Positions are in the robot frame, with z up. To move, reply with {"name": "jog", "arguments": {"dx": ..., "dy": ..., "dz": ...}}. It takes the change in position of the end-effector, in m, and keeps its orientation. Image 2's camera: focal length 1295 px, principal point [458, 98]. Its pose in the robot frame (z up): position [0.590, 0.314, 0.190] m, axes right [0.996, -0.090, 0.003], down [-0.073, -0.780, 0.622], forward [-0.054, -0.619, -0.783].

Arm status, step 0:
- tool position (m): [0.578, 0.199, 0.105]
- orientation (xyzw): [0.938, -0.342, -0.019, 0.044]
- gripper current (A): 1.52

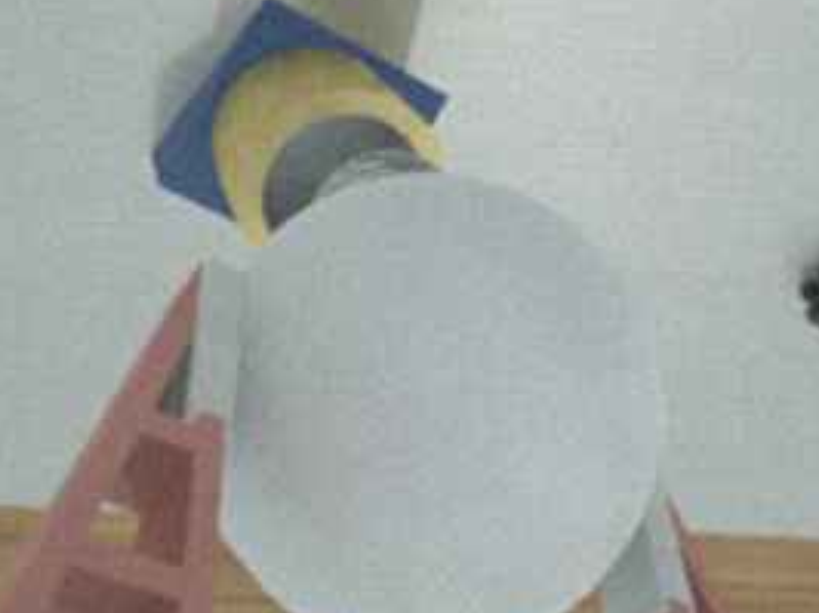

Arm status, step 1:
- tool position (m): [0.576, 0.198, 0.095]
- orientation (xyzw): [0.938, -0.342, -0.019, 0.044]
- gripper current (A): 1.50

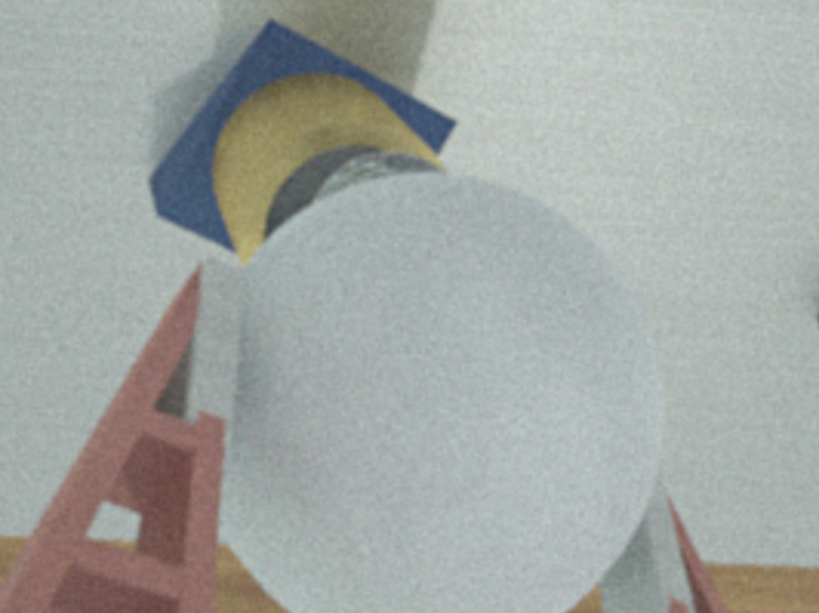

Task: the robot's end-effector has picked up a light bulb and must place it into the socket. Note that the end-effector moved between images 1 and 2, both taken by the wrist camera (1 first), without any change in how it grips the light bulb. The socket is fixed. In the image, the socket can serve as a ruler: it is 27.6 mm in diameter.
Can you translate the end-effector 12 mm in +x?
{"name": "jog", "arguments": {"dx": 0.012, "dy": 0.000, "dz": 0.000}}
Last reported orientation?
[0.938, -0.342, -0.019, 0.044]
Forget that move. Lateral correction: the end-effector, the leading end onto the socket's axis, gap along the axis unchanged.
{"name": "jog", "arguments": {"dx": -0.005, "dy": 0.000, "dz": 0.002}}
